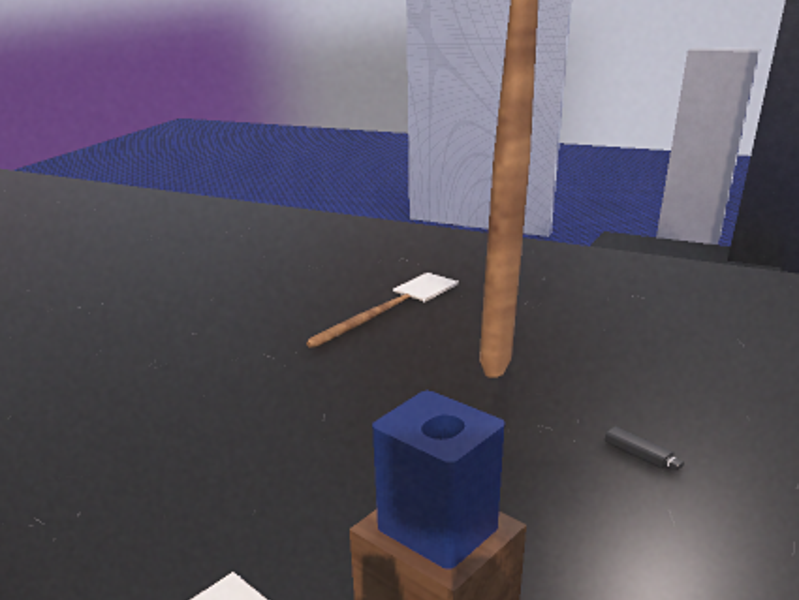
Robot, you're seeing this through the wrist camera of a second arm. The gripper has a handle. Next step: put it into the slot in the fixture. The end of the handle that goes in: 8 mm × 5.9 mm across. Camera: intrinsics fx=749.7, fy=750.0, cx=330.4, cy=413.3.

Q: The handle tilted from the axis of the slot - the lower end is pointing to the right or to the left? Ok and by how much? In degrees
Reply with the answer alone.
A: 1° left
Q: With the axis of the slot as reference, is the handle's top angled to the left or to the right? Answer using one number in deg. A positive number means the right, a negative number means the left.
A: 1
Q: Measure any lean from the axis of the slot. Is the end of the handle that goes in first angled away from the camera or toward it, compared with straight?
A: toward
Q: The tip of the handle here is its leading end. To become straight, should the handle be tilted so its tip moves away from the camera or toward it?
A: It should be tilted so its tip moves away from the camera.
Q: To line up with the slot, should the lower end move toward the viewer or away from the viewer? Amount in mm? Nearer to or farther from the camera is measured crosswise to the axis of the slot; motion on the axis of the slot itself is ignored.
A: 8.2 mm away
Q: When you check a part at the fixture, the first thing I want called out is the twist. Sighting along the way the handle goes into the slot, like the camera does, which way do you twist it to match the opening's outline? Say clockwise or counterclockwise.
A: counterclockwise
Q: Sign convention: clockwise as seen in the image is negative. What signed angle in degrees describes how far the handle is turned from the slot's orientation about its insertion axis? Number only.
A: -13
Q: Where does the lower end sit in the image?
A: (494, 373)
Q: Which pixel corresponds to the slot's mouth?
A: (443, 427)
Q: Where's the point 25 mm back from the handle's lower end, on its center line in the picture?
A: (502, 273)
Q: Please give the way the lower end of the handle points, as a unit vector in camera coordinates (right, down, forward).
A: [0.04, 0.86, 0.51]
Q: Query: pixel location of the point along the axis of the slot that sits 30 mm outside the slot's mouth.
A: (444, 325)
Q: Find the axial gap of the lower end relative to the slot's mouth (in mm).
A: 21.4
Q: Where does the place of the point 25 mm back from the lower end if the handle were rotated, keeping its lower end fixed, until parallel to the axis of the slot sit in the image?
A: (499, 274)
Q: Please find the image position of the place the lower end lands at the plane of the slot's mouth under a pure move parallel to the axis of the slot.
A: (490, 446)
